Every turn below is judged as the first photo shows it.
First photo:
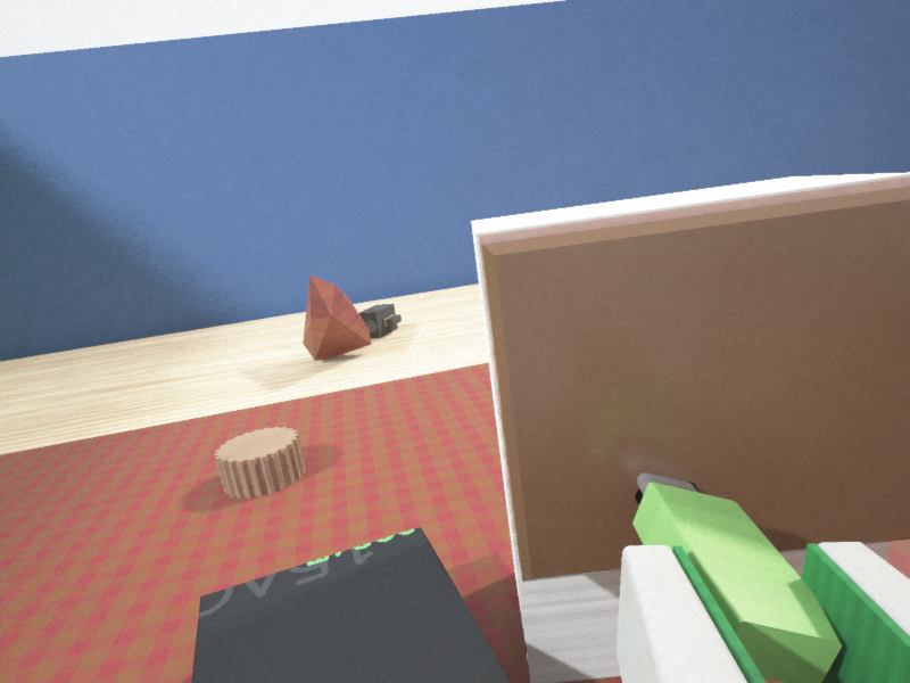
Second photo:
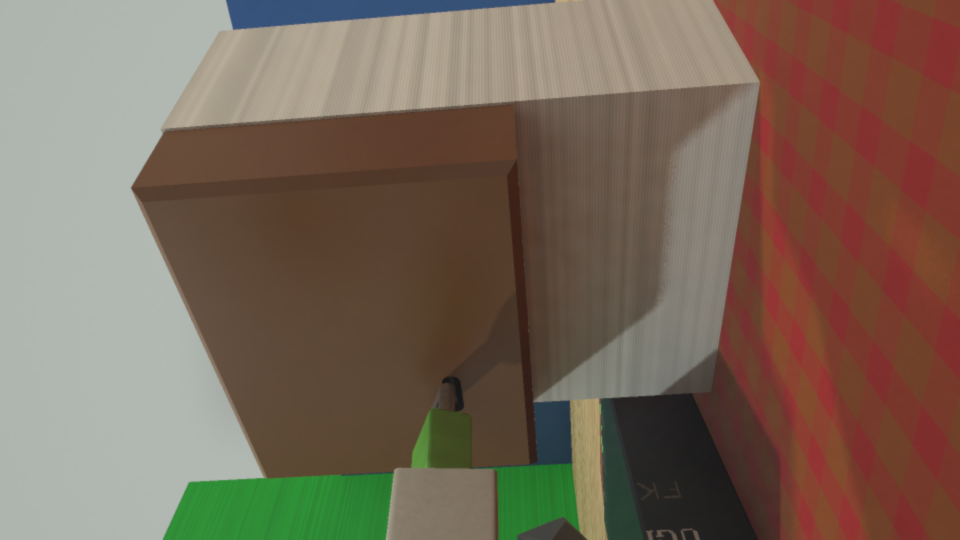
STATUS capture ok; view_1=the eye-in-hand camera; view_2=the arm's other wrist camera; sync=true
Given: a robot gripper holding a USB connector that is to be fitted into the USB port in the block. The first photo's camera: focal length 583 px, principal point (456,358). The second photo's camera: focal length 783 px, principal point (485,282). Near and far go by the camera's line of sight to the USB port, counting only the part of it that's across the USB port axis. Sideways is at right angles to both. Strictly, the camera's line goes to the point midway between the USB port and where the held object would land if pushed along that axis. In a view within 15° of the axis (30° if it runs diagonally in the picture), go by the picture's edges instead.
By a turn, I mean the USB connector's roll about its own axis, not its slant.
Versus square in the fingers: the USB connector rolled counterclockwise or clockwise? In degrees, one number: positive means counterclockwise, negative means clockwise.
-15.8
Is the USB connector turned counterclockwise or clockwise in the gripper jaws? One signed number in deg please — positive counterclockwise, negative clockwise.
-15.8
